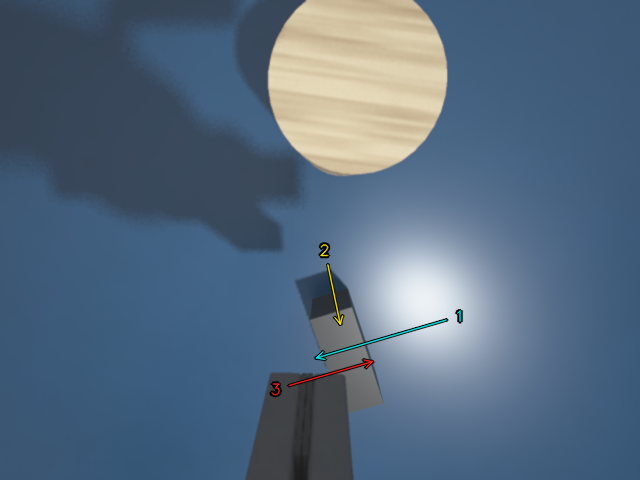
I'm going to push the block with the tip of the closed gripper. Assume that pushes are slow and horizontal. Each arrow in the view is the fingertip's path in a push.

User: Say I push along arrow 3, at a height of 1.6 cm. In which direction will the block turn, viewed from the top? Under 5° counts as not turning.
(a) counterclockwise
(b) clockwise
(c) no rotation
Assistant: a
